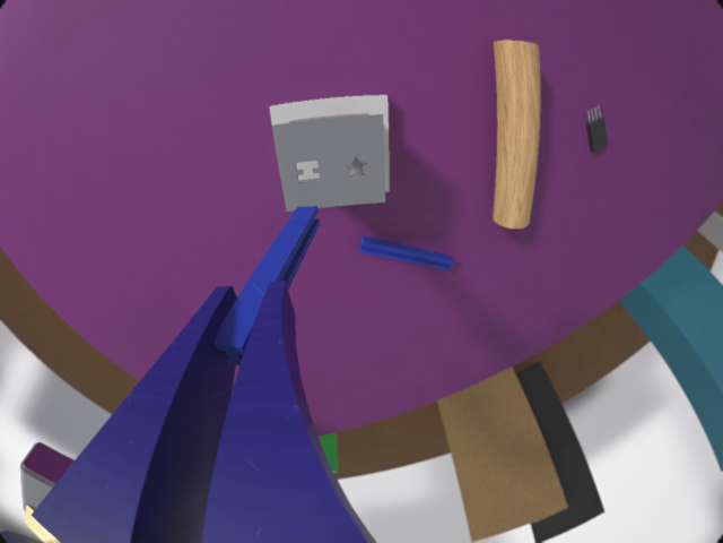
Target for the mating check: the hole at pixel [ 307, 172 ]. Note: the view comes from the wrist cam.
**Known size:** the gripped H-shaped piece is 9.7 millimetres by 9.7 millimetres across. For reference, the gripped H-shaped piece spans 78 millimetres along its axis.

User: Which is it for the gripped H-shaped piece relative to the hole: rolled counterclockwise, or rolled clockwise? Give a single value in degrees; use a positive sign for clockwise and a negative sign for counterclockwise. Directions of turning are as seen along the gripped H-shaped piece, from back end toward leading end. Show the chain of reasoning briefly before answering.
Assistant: Across its leading end, its midline runs from (299, 215) to (318, 215)
Matched to the hole, that would run from (299, 215) to (318, 215)
So it's rolled about 0°
Answer: 0

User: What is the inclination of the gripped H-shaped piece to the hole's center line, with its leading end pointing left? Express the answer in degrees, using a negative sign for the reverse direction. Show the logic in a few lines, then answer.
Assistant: Leading end at (309, 215)
50 mm back along its center line: (268, 286)
If it were straight, that would be at (297, 283)
The difference has a component of 28.6 px left
At about 3.04 px/mm, that's 28.6 / 3.04 = 9.4 mm
Its back end leans asin(9.4 / 50) = 11° that way, so its leading end points right
Answer: -11

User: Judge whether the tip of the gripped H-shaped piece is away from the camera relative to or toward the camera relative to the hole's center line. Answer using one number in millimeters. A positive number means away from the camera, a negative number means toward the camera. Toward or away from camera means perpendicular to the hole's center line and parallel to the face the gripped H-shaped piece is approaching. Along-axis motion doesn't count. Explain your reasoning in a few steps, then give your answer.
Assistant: Leading end at (309, 215), hole at (307, 172)
Gap along the axis ≈ 17.4 mm
Pushed straight in, it lands at (311, 201)
Its miss has a component of 27.8 px away from the camera
Scale that way ≈ 1.82 px/mm
Offset = 27.8 / 1.82 = 15.3 mm
Answer: 15.3

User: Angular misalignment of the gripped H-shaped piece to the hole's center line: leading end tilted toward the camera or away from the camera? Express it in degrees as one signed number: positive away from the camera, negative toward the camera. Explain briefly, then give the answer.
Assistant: Leading end at (309, 215)
50 mm back along its center line: (268, 286)
If it were straight, that would be at (297, 283)
The difference has a component of 10.5 px away from the camera
At about 2.34 px/mm, that's 10.5 / 2.34 = 4.5 mm
Its back end leans asin(4.5 / 50) = 5° that way, so its leading end points toward the camera
Answer: -5

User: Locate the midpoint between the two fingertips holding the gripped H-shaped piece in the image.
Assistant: (256, 298)

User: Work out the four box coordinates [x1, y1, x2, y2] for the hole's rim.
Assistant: [296, 160, 319, 183]

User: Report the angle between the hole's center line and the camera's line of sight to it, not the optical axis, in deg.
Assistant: 17°

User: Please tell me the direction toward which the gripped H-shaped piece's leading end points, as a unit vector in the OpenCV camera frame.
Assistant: [0.12, -0.62, 0.77]
